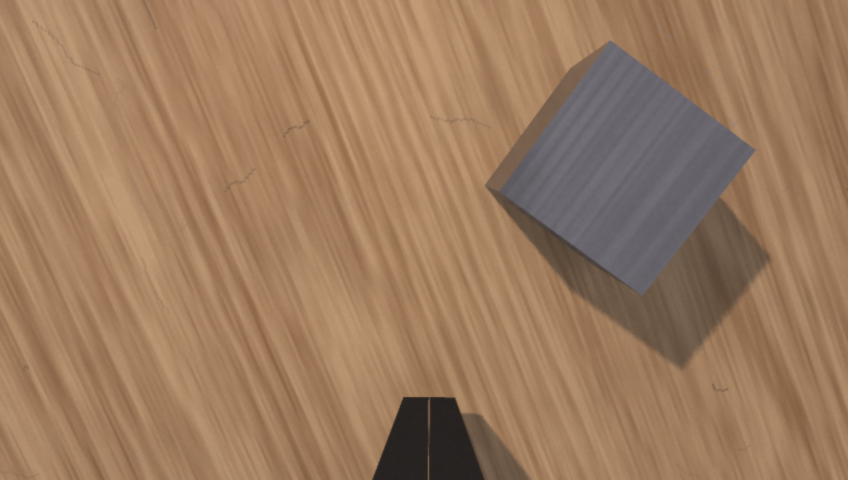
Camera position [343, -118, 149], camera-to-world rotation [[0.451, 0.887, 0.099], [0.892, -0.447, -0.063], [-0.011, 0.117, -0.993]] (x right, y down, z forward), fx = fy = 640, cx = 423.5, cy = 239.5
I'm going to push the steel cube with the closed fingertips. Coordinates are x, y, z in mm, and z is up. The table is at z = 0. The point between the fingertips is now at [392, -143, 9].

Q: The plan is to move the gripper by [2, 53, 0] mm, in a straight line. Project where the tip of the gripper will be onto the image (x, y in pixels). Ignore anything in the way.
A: [643, 313]

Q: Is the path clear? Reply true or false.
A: true
